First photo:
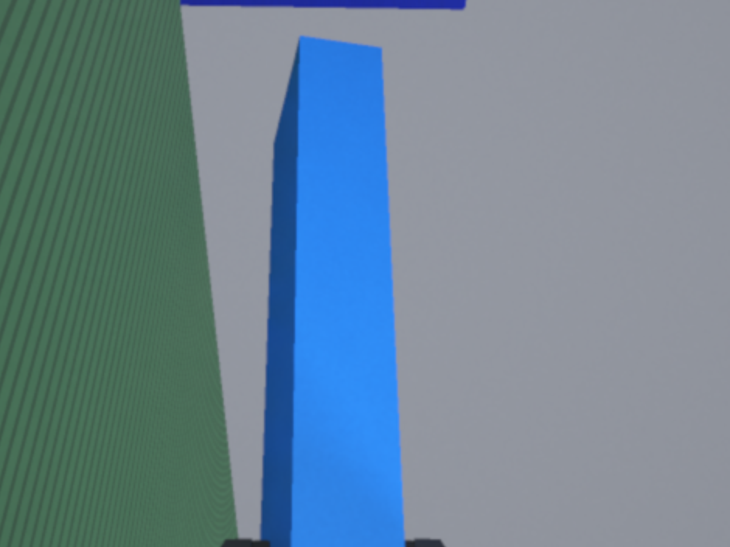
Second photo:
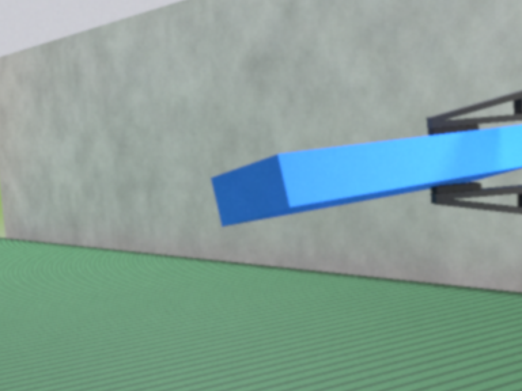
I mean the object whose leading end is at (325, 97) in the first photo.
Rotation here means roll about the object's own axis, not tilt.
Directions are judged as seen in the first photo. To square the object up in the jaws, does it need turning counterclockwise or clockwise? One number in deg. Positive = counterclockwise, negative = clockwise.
12
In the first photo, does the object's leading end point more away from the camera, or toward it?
away
